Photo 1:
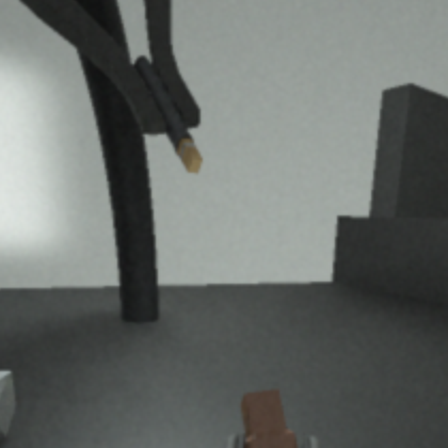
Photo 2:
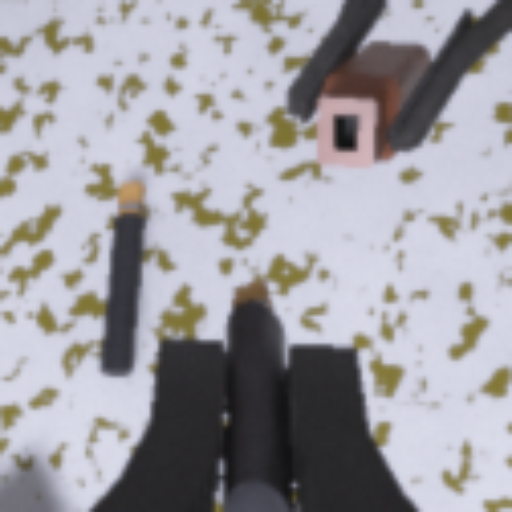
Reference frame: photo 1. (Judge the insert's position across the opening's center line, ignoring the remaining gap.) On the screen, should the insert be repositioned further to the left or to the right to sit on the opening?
It should be repositioned further to the right.
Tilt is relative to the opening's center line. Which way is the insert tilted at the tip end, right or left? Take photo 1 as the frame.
Right
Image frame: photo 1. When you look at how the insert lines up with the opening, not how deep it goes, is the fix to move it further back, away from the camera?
No
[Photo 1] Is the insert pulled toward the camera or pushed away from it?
pushed
